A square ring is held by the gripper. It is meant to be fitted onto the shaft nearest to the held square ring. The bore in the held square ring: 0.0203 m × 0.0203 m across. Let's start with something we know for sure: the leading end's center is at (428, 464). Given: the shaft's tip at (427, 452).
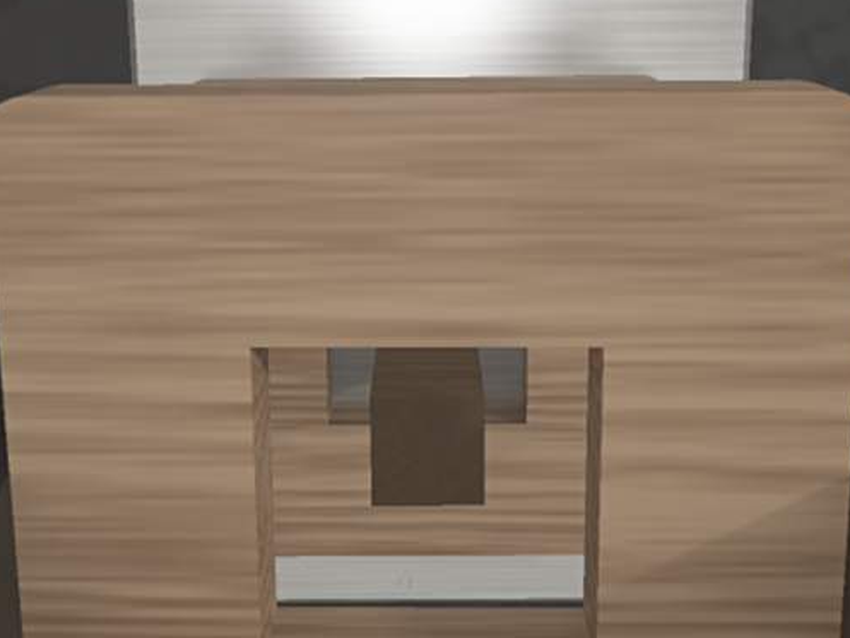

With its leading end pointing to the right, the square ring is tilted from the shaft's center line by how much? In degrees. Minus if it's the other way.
0.7
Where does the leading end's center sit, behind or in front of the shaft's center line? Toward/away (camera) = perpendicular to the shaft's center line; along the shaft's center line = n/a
In front
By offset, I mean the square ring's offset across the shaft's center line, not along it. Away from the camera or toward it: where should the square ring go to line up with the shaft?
Away from it
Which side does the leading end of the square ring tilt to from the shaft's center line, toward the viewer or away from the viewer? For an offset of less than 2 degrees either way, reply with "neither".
neither
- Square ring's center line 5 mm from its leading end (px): (427, 496)
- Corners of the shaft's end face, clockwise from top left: (369, 398), (485, 398), (484, 505), (371, 506)
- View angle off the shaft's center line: 22.6 degrees
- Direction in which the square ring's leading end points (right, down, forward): [0.02, -0.20, 0.98]
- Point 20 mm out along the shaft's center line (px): (428, 584)
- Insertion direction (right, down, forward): [0.01, -0.21, 0.98]
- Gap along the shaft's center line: 12 mm
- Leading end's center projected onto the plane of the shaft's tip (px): (428, 397)
